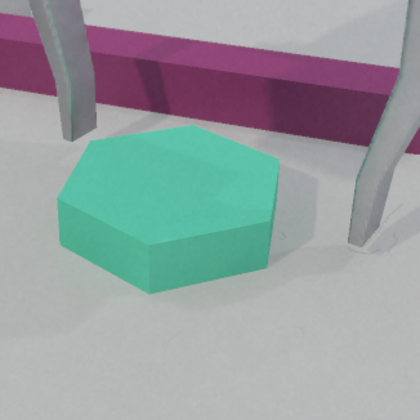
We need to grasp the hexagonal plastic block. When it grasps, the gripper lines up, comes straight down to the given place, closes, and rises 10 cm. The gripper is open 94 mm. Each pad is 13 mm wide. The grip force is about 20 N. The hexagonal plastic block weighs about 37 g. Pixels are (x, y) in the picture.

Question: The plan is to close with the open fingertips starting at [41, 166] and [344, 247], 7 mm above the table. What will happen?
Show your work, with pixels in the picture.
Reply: Way in: clear.
The fingers overlap it by 9 mm from their tips.
Width at the pads: 60 mm
Once gripped, the pads press on it about 15° from head-on.
Weight: about 37 g
Center of mass: [173, 200], 1 mm horizontally from the middle of where it's gripped
The pads can hold that.
Answer: It's held firmly, and lifts cleanly.
